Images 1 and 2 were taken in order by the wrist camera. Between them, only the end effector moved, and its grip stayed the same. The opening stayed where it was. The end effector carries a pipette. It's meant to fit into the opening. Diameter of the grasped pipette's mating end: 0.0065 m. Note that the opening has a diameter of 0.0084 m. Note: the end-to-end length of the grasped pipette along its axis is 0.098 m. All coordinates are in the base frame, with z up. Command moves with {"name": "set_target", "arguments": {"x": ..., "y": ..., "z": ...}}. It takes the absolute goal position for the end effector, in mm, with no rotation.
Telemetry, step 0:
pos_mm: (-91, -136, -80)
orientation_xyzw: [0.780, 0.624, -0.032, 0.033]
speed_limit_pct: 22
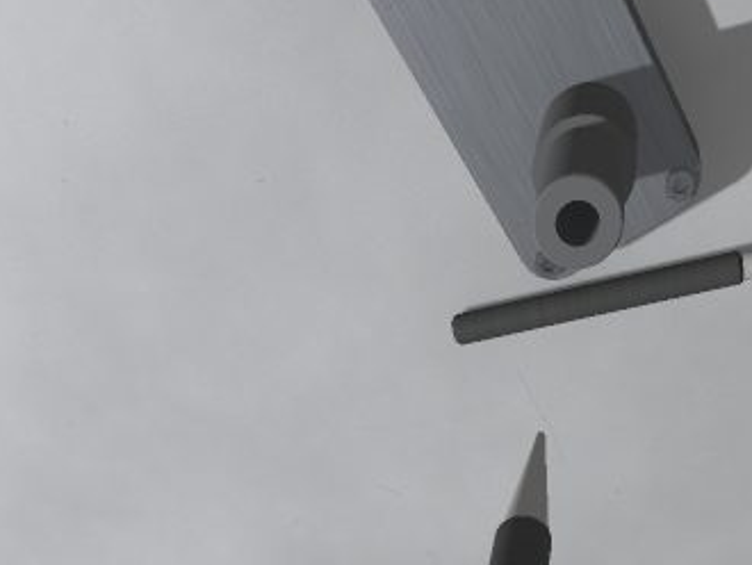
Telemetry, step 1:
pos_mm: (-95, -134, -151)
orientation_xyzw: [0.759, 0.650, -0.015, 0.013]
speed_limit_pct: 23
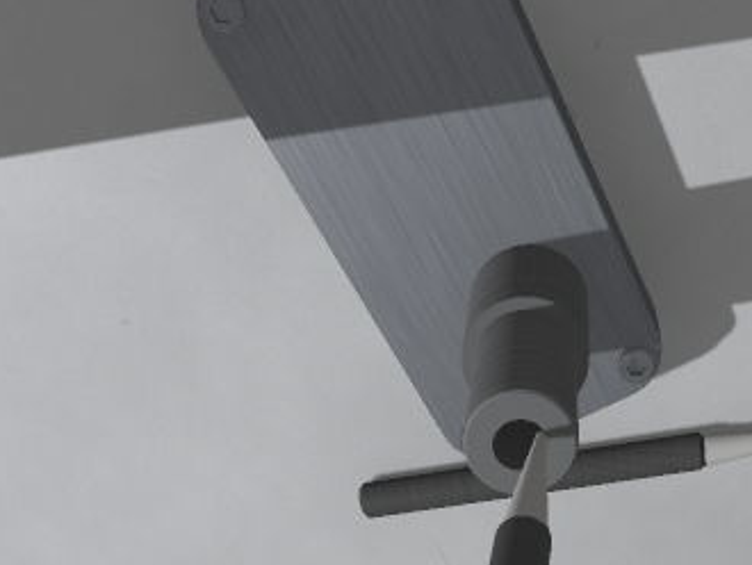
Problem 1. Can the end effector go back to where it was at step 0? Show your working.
Now at (-95, -134, -151)
Move by (4, -2, 71)
x: -95 + 4 = -91
y: -134 - 2 = -136
z: -151 + 71 = -80
So: {"name": "set_target", "arguments": {"x": -91, "y": -136, "z": -80}}

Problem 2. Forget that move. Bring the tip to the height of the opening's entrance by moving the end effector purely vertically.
{"name": "set_target", "arguments": {"x": -95, "y": -134, "z": -151}}
